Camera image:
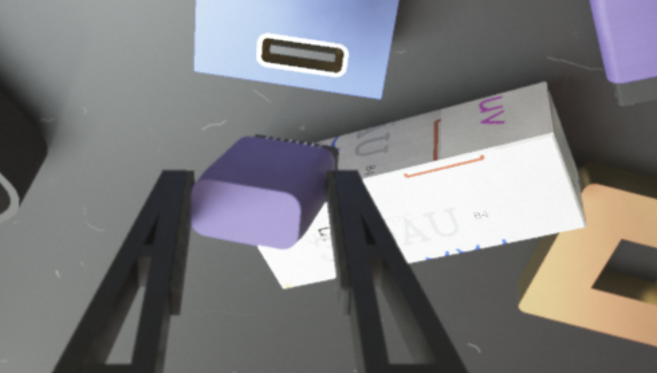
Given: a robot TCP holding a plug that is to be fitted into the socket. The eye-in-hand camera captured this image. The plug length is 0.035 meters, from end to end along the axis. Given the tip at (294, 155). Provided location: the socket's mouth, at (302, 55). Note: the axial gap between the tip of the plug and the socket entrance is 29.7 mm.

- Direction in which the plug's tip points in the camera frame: [0.29, -0.25, 0.92]
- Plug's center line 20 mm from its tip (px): (267, 186)
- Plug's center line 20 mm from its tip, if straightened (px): (280, 220)
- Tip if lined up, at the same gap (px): (284, 133)
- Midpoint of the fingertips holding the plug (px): (260, 181)
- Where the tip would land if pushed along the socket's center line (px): (310, 76)

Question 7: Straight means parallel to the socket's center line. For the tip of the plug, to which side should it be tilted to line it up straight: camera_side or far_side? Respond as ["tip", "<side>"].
["tip", "camera_side"]

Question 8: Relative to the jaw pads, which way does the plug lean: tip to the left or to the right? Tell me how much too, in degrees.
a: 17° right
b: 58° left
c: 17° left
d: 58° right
a

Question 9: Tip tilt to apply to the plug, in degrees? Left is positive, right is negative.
+11°

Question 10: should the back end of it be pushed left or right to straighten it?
right
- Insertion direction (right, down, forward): [0.16, -0.59, 0.79]

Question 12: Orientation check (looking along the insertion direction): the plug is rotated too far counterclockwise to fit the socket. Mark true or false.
True

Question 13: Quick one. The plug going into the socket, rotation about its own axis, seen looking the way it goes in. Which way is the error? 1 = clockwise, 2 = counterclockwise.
2

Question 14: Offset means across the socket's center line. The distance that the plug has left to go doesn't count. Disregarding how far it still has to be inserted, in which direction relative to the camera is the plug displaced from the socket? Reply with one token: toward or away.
away

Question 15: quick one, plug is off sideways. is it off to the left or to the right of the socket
to the right

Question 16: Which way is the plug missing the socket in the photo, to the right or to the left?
It's missing it to the right.
